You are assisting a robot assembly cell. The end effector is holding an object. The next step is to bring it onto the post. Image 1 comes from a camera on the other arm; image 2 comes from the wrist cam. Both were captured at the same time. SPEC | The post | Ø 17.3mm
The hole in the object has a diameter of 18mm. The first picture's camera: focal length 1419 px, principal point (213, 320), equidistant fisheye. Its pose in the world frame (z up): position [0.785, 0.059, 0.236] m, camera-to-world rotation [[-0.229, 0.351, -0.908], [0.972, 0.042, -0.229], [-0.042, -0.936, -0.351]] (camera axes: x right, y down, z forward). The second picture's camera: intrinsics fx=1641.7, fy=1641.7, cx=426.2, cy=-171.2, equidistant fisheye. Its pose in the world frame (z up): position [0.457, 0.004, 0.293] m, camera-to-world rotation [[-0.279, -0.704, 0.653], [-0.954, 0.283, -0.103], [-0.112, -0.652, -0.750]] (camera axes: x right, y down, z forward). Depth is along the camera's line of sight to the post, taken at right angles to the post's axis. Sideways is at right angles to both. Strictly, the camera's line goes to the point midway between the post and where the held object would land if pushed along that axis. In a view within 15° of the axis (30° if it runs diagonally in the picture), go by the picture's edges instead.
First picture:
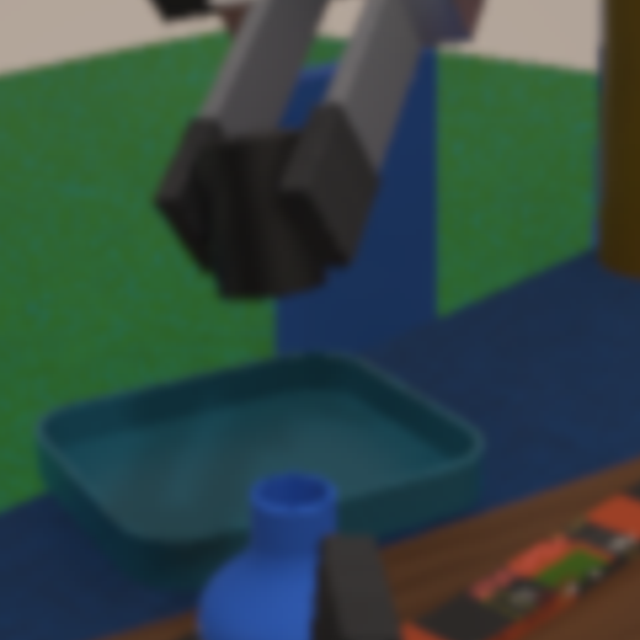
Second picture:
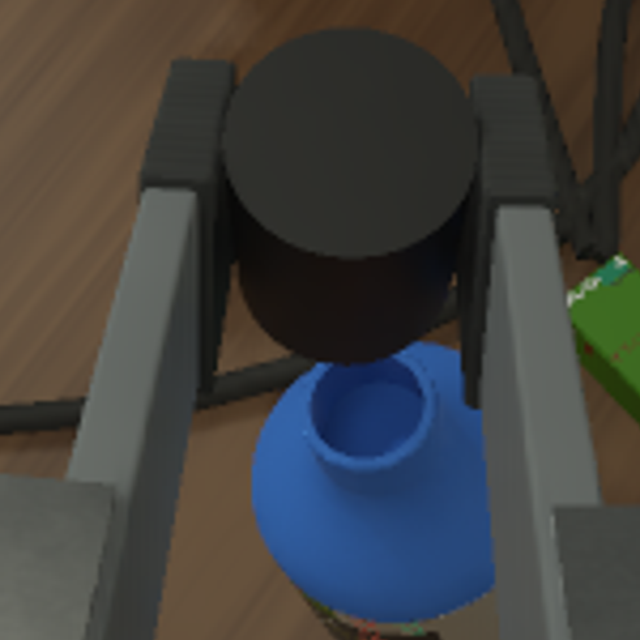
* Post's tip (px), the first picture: (292, 491)
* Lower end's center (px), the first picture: (272, 288)
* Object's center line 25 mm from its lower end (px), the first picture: (253, 160)
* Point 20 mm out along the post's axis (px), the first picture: (290, 400)
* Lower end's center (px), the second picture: (344, 264)
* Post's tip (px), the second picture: (366, 405)
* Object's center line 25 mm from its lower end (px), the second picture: (349, 161)
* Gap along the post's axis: 42.4 mm
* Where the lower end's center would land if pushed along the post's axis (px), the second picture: (398, 412)
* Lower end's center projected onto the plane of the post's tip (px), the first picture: (277, 485)
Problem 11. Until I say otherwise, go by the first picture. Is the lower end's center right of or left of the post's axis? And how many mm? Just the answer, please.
Left, 3.0 mm
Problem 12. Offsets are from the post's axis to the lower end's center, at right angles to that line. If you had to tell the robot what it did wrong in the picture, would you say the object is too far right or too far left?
I'd say it's too far left.
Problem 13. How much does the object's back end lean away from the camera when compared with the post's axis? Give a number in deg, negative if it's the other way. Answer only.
+9
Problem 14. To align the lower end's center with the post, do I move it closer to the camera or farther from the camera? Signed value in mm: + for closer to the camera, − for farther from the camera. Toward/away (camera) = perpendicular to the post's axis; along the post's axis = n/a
+2.8
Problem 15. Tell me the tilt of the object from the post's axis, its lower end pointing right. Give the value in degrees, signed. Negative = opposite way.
+7
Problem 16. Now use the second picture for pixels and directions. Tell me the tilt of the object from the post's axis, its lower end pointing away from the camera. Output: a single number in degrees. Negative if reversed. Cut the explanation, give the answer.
+8
